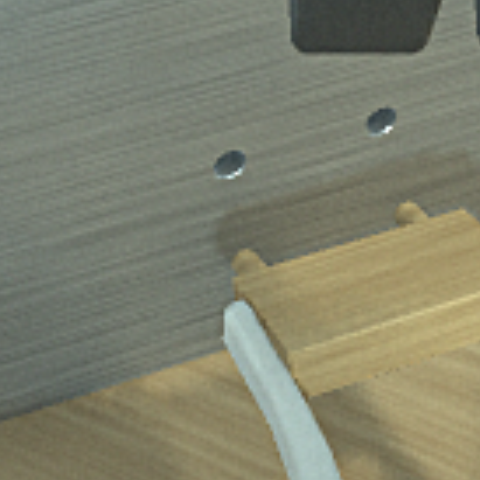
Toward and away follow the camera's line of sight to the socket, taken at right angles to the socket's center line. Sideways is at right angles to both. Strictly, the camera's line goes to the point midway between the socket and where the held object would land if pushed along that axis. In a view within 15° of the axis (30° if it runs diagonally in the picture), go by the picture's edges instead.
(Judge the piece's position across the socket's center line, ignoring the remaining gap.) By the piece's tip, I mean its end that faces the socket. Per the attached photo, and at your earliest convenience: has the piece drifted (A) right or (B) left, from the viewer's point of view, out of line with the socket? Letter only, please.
B
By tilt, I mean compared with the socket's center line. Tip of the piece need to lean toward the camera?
Yes
